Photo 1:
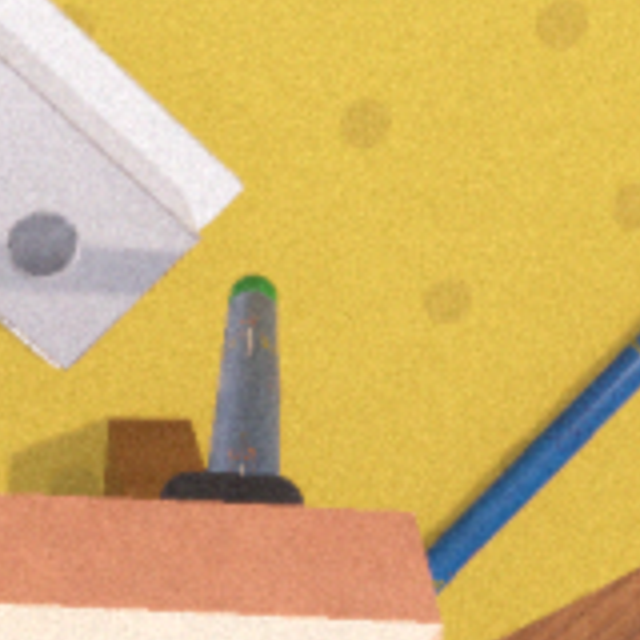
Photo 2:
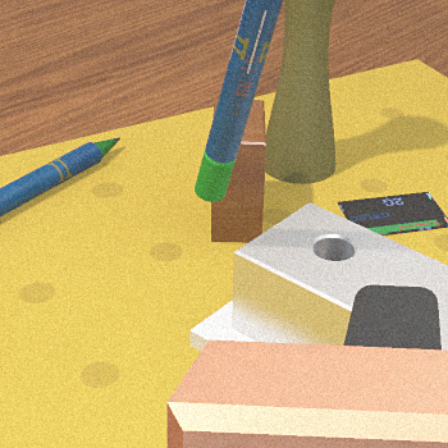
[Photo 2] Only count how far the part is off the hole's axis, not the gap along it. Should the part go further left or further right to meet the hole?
right

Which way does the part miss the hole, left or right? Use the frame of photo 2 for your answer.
left

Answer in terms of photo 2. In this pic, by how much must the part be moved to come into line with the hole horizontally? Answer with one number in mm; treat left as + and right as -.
-33.1 mm

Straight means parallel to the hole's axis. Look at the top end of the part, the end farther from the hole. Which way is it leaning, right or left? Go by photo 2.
Right

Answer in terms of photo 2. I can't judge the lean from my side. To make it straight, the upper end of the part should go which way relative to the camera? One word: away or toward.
away

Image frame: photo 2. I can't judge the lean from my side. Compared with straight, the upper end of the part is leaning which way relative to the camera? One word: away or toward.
toward

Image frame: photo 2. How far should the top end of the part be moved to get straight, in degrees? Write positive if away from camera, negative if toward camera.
+10°
